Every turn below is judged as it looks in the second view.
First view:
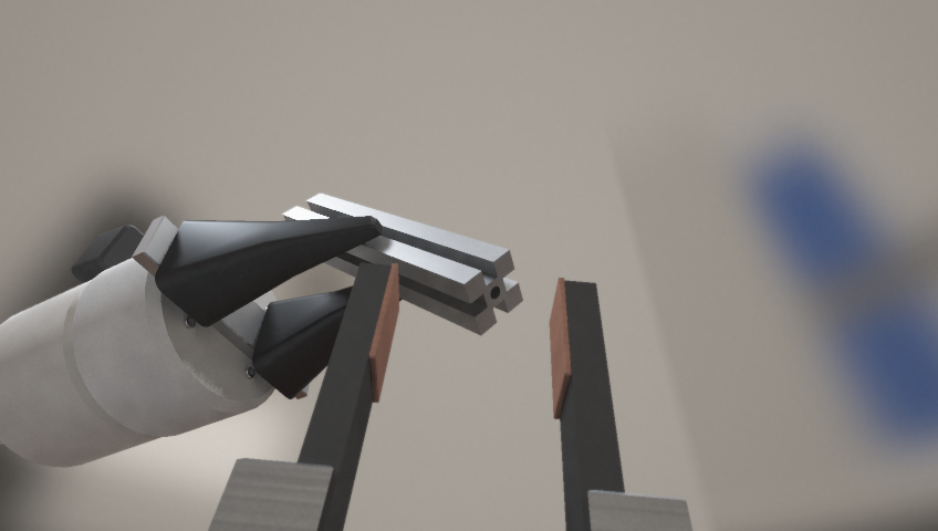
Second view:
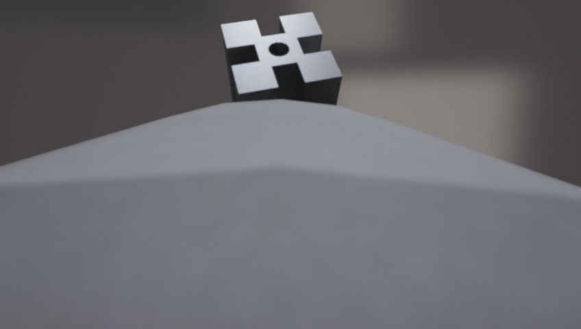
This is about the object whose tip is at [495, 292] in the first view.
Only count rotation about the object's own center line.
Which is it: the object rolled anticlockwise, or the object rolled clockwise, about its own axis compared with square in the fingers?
Anticlockwise
